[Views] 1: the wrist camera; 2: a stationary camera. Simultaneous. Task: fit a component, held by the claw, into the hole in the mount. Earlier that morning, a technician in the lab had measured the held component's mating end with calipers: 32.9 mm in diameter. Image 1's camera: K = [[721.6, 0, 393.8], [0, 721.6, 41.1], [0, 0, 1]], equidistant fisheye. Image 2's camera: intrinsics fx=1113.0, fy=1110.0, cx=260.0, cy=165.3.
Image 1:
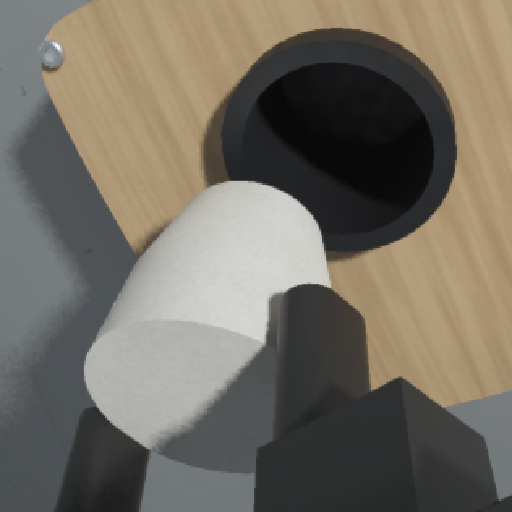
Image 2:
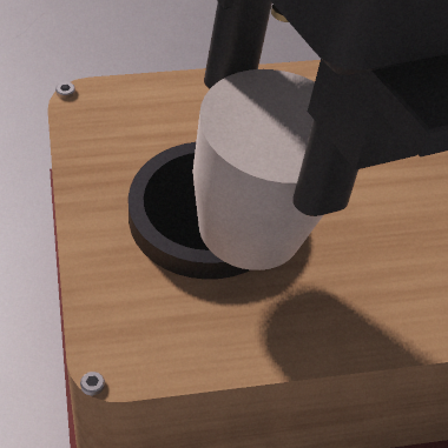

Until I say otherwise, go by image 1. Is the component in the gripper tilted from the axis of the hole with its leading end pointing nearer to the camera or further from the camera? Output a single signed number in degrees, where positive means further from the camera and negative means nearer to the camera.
-5.5

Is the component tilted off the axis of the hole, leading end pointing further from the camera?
no

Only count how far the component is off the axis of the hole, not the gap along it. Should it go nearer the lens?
Yes

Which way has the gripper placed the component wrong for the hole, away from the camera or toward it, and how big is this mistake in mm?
Away from the camera, 17.1 mm.

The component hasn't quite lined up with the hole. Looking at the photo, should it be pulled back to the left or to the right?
It should be pulled back to the right.

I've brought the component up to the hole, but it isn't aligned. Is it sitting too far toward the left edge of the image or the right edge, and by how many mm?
The left edge, 9.4 mm

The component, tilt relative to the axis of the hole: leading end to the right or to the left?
left
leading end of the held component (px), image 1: (250, 239)
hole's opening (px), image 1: (337, 153)
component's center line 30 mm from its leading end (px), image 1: (215, 371)
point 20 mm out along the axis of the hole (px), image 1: (321, 213)
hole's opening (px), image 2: (208, 199)
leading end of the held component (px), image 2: (250, 228)
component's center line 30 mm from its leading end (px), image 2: (273, 143)
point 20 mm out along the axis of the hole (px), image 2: (211, 145)
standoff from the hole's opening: 8.8 mm
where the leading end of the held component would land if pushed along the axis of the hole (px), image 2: (248, 251)
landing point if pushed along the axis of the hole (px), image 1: (261, 213)
